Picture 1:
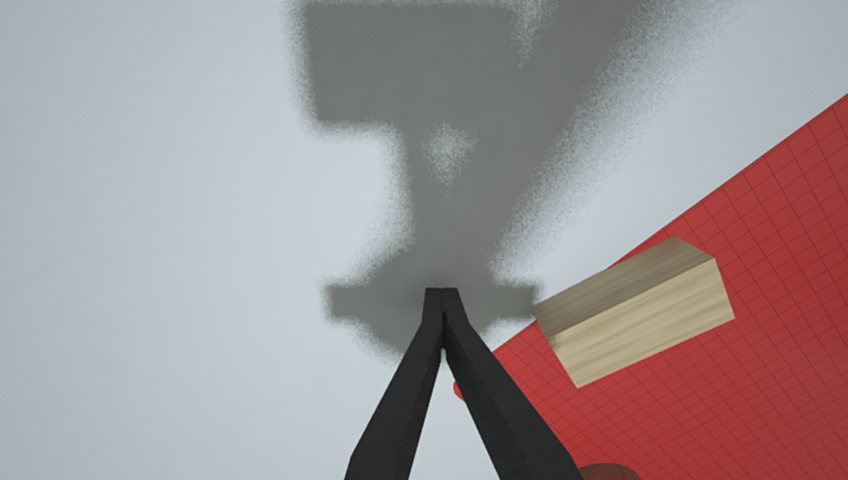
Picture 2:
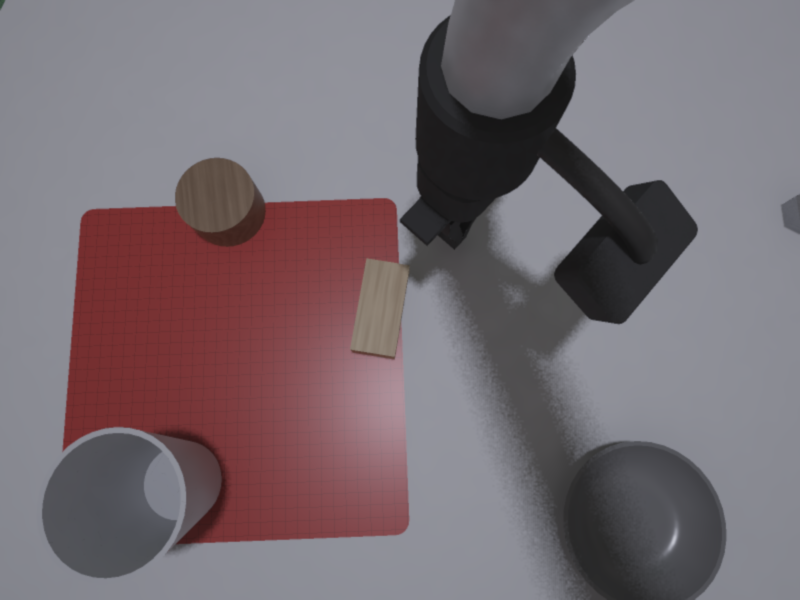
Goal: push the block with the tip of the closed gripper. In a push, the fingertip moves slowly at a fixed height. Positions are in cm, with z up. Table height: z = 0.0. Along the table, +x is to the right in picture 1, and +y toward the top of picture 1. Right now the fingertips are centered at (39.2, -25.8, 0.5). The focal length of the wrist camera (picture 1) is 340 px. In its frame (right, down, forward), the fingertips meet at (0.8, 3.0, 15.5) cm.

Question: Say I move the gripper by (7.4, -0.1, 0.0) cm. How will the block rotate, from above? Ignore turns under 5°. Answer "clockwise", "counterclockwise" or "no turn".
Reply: counterclockwise

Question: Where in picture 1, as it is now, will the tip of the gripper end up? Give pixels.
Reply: (601, 306)

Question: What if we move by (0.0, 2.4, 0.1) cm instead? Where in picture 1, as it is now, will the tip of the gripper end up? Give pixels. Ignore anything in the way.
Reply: (442, 259)

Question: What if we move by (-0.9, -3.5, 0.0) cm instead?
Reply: (422, 366)
